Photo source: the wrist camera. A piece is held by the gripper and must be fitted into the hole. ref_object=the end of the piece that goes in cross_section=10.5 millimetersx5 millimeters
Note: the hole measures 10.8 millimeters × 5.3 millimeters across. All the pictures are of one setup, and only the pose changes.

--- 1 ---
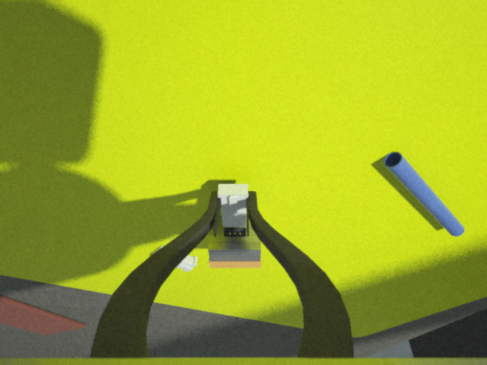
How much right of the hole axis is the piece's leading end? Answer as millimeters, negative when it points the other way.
0
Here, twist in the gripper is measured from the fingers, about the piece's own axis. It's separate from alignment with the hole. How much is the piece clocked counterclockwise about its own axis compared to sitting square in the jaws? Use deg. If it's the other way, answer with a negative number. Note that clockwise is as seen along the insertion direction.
0
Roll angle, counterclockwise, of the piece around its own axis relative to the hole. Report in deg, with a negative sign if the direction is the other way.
0
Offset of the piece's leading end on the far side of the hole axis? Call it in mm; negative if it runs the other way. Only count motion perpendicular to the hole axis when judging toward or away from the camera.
0
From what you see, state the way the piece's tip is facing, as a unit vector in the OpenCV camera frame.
[0.00, 0.65, 0.76]
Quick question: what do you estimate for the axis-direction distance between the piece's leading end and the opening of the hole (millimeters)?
8 mm

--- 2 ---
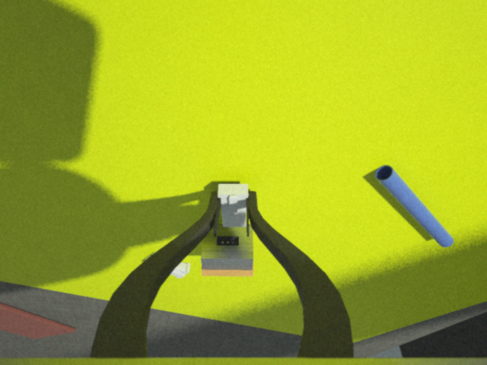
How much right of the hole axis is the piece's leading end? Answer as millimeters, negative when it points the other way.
+3
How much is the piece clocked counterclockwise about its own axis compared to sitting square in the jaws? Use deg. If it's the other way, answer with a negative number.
0
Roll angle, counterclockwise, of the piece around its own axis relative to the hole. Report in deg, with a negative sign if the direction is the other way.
0
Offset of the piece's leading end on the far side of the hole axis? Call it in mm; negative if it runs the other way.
+3
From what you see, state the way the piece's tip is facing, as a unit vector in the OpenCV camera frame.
[0.00, 0.65, 0.76]
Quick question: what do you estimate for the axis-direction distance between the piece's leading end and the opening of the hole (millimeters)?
12 mm

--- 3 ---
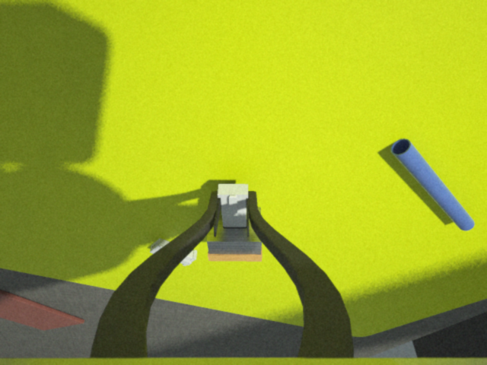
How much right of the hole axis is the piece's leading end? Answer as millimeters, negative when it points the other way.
0
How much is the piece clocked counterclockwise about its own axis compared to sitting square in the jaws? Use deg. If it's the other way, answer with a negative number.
-1
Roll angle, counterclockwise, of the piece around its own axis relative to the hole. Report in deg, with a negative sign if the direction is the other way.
0
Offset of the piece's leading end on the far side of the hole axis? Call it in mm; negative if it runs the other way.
0
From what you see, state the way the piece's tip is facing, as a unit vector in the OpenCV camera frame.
[0.01, 0.65, 0.76]
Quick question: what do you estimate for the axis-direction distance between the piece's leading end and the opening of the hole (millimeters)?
1 mm

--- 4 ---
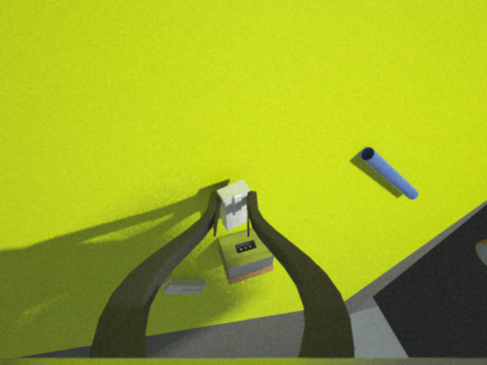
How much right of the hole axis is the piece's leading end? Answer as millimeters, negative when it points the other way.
-5
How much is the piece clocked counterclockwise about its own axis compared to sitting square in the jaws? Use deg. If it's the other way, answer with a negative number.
+30
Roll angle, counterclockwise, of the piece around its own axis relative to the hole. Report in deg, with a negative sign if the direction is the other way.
+12
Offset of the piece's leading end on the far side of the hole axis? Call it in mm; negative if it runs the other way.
-1
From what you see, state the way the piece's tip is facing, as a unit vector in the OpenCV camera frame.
[0.00, 0.65, 0.76]
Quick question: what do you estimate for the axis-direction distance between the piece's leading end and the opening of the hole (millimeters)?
25 mm

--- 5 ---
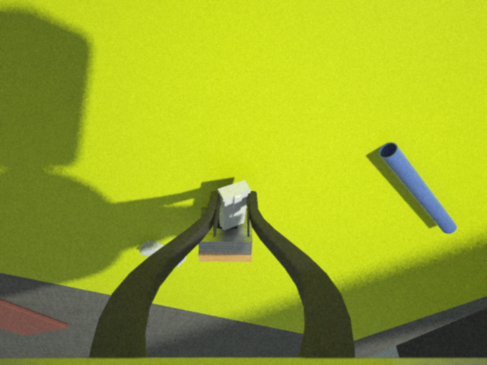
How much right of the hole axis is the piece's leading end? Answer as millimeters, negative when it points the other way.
+3
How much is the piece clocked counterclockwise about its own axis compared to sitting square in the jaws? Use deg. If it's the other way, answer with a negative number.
+26
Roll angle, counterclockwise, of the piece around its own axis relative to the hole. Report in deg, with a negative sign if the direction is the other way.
+26
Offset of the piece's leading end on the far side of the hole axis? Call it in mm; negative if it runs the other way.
-1
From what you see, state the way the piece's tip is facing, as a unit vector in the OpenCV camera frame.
[-0.07, 0.65, 0.76]
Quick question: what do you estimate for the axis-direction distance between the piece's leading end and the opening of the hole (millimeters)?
3 mm

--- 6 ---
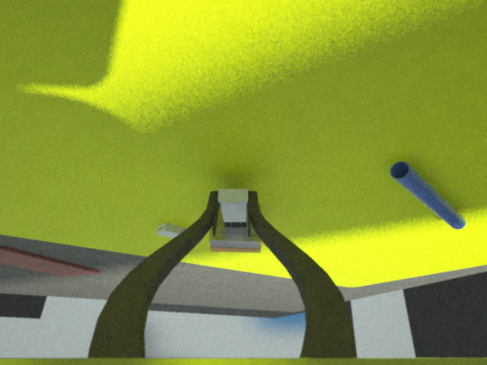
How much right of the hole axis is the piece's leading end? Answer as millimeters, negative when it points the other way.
0
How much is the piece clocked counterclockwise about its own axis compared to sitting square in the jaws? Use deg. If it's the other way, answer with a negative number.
0
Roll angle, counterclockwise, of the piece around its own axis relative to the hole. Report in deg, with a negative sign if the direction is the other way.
+2
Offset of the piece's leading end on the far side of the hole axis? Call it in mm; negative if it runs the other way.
0
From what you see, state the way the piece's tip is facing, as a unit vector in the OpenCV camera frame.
[0.01, 0.46, 0.89]
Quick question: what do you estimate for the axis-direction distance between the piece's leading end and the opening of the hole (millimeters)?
7 mm

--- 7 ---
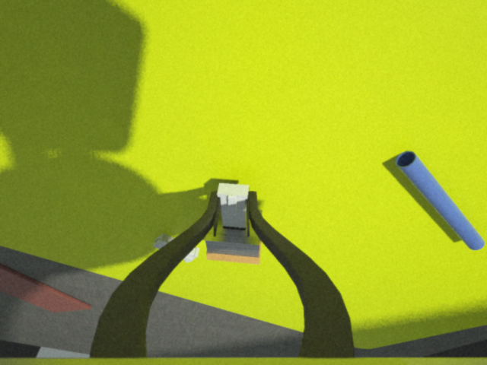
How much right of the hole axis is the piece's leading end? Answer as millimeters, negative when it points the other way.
0
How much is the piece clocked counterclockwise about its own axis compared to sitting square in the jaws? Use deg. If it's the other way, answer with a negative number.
-6
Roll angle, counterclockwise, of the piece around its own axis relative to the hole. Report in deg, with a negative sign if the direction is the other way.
0
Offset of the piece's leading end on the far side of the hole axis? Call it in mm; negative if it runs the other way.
0
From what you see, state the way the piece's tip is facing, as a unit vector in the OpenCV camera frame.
[0.01, 0.65, 0.76]
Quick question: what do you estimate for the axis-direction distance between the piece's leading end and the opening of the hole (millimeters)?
2 mm

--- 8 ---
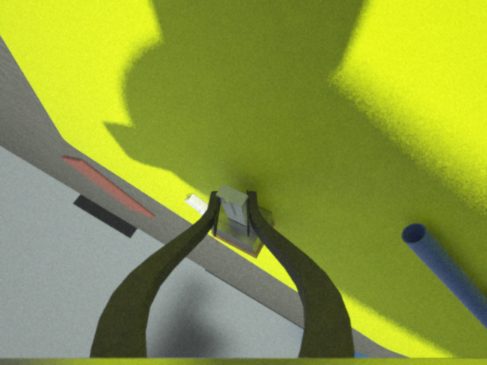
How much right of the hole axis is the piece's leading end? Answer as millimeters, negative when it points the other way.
0
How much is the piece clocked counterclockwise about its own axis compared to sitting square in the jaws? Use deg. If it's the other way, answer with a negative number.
-29
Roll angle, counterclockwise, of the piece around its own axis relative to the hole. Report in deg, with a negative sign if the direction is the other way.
0
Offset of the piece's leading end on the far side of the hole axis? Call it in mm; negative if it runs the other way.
0
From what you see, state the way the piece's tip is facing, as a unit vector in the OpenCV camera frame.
[0.12, 0.47, 0.88]
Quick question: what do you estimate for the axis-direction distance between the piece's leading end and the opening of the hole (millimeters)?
0 mm
